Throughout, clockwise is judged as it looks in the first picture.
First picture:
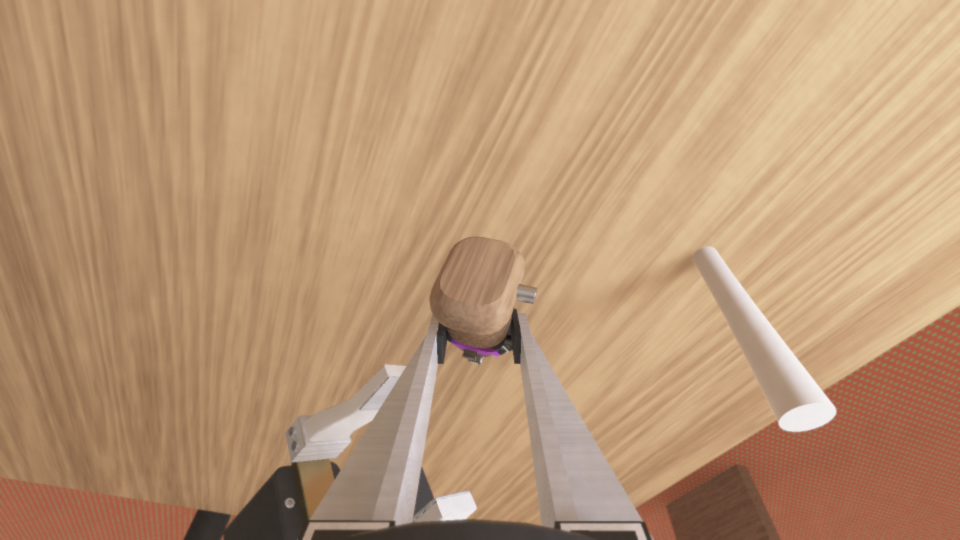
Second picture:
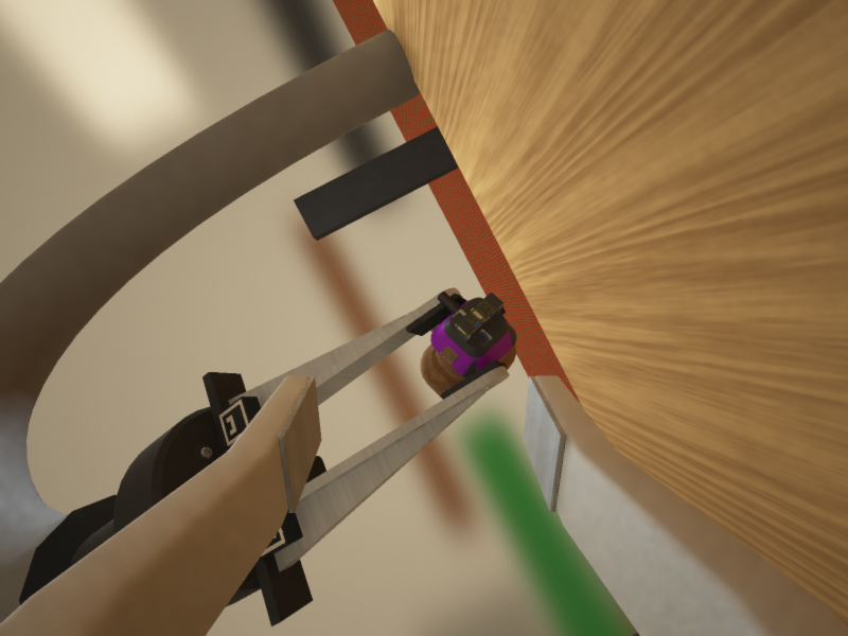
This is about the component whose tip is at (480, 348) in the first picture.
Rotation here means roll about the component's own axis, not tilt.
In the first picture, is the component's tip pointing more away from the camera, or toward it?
Away
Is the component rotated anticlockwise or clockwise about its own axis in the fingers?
Clockwise
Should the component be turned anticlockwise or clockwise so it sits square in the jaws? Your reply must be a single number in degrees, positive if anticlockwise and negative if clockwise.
16.7
